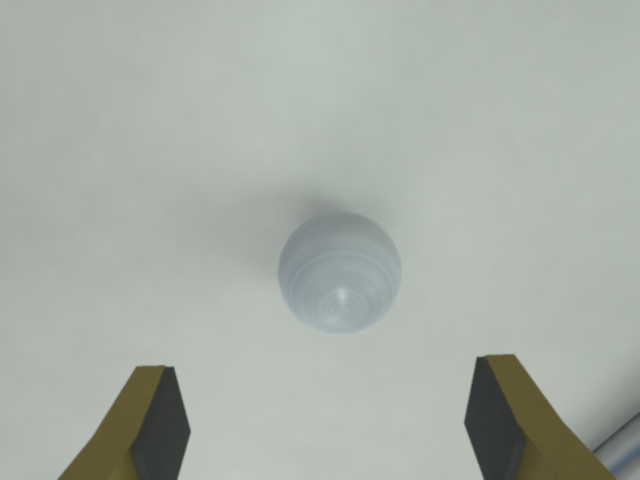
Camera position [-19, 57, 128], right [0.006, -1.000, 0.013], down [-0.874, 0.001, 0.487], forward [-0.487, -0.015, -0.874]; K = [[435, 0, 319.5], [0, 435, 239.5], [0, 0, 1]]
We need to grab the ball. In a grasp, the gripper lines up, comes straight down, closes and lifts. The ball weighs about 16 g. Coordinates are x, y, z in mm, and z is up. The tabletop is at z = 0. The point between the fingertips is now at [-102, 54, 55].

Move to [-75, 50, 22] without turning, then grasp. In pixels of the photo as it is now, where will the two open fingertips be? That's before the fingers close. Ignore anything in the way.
[213, 234] and [461, 226]

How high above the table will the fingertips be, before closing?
22 mm

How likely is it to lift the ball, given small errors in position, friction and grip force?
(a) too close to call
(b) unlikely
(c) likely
a

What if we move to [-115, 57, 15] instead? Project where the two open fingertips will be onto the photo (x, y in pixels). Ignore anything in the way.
[212, 331] and [417, 324]

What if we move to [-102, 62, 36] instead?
[174, 343] and [420, 335]

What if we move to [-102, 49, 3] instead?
[236, 277] and [434, 270]
